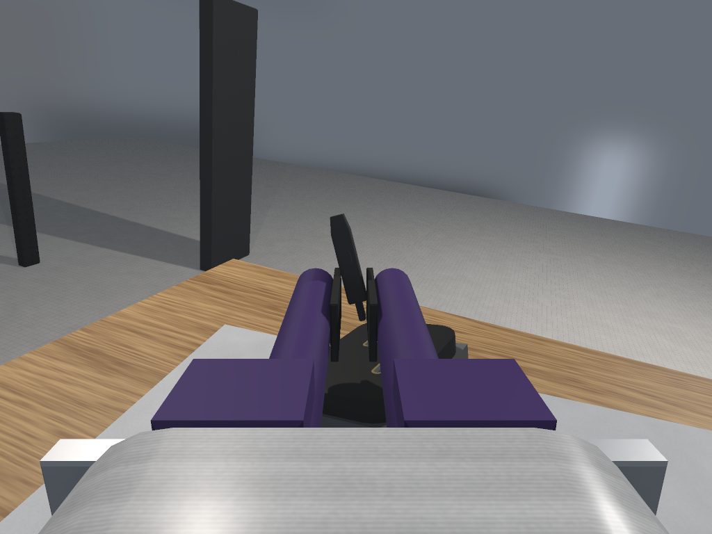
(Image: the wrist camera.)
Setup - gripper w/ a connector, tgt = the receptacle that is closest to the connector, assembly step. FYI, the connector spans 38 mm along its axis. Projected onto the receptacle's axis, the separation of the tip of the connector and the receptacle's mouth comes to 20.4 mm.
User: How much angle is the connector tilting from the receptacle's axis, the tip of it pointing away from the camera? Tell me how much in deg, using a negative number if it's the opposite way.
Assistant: -4.6
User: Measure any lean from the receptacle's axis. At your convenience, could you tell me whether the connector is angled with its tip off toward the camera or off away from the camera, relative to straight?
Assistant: Toward
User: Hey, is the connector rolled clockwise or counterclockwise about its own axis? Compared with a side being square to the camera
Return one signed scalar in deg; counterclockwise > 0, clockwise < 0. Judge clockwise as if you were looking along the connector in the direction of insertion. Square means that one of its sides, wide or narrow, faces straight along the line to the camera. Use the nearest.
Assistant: -3.4
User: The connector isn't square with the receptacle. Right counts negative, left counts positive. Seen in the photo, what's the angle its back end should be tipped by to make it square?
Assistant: -7.7°
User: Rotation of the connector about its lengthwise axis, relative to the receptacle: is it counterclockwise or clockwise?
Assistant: Counterclockwise
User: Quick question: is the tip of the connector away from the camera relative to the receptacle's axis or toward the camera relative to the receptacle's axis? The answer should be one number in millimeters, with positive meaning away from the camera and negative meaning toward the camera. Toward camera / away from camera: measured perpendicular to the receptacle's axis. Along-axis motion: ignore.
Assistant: -1.1
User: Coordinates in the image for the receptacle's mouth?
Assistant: (381, 367)
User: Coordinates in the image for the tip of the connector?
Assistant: (362, 318)
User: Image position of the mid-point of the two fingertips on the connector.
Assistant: (353, 291)
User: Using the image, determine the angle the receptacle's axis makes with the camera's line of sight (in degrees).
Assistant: 65.1 degrees
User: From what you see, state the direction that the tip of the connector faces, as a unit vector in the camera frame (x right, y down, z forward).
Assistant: [0.24, 0.96, 0.14]
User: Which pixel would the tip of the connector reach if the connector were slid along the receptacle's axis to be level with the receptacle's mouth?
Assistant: (368, 370)
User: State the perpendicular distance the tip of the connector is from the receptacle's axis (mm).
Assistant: 5.2 mm
